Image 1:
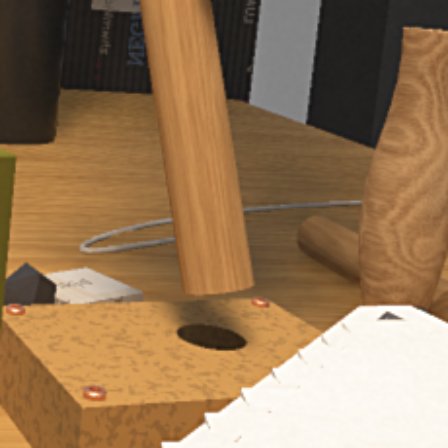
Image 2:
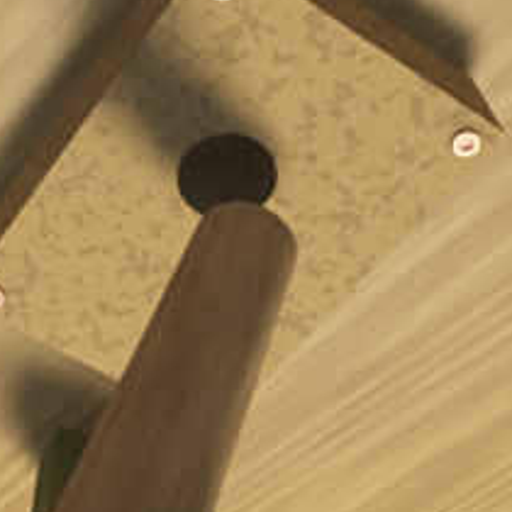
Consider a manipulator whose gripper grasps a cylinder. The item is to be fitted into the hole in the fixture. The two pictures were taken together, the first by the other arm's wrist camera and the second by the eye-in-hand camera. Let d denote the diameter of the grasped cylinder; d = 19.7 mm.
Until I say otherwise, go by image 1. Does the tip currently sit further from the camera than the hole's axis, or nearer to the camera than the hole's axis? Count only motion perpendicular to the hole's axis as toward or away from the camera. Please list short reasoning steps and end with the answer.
Image 1: tip at (218, 287), hole at (211, 337)
Image 2: tip at (245, 247), hole at (226, 177)
Let g be the gap along the axis, d the offset away from image 1's camera, and s the offset to the right in image 1
s ≈ 0.4 mm
In image 1 it looks 13.6 mm out along the axis: 0.94 g + 0.33 d = 13.6
In image 2 it looks 13.3 mm out along the axis: 0.51 g - 0.82 d - 0.24 s = 13.3
Solving: g = 16.6 mm, d = -6.0 mm
Answer: nearer
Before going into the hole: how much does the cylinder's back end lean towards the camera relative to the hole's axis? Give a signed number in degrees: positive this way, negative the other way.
-8
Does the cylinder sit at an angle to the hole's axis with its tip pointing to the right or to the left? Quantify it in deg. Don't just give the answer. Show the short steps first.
Tip at (218, 287)
50 mm back along its center line: (191, 110)
If it were straight, that would be at (238, 111)
The difference has a component of 47.2 px to the left
At about 3.68 px/mm, that's 47.2 / 3.68 = 12.8 mm
Its back end leans asin(12.8 / 50) = 15° that way, so its tip points to the right
Answer: right, 15°
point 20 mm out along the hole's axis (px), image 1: (218, 269)
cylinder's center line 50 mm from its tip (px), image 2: (170, 427)
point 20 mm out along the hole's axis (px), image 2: (232, 234)
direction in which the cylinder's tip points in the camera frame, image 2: [0.32, -0.49, 0.81]
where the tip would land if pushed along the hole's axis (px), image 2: (239, 200)
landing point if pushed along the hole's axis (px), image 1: (211, 344)
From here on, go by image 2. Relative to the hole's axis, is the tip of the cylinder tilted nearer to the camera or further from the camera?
further
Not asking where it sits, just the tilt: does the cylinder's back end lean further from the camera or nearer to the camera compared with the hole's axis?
nearer
